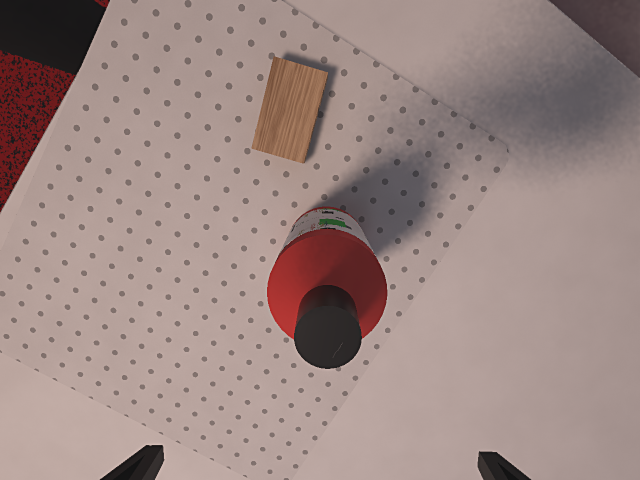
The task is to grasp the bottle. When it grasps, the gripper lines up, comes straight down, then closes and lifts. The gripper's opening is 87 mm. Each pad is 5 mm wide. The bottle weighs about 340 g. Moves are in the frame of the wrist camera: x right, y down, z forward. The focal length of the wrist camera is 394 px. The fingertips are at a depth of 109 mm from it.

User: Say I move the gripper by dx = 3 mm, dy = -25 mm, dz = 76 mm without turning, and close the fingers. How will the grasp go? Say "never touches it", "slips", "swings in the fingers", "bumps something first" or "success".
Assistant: success

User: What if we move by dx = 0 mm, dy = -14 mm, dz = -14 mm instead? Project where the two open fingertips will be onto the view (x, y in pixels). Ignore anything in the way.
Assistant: (141, 426) and (501, 433)

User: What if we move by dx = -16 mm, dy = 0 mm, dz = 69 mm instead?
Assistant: (188, 370) and (381, 374)

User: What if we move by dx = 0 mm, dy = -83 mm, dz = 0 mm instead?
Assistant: (163, 155) and (478, 159)

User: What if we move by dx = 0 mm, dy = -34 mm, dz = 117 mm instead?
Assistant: (244, 284) and (396, 286)

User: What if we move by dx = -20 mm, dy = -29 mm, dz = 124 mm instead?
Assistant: (213, 291) and (359, 293)

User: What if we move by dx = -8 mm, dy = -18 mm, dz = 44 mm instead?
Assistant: (187, 344) and (411, 348)

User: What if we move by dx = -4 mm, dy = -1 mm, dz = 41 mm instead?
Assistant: (195, 392) and (424, 396)
